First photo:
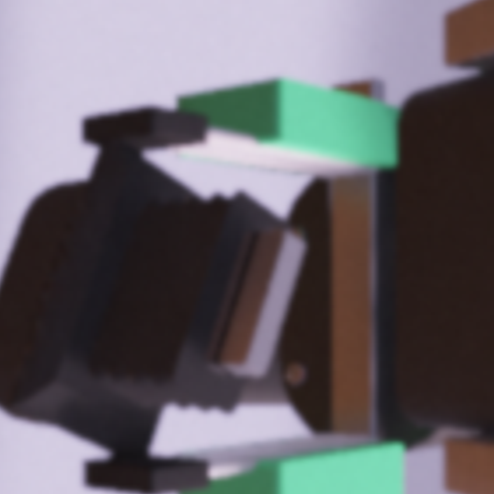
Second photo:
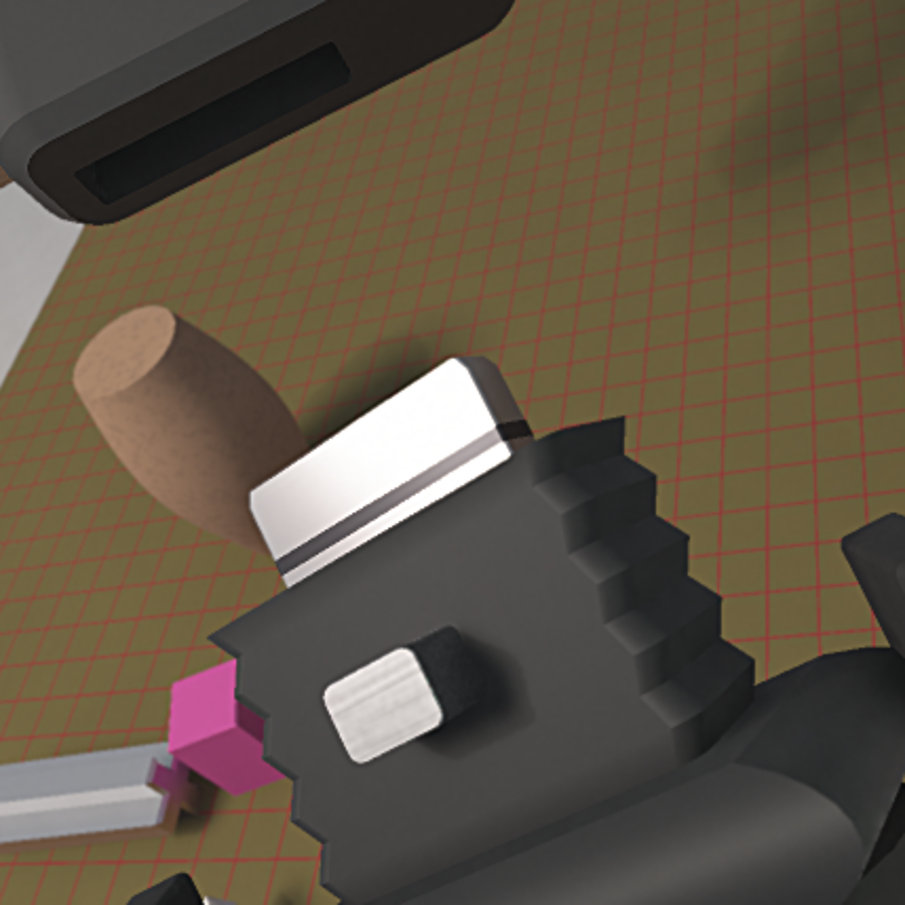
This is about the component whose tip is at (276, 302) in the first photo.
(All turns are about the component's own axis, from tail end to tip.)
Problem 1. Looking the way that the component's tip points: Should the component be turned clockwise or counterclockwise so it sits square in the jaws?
Clockwise
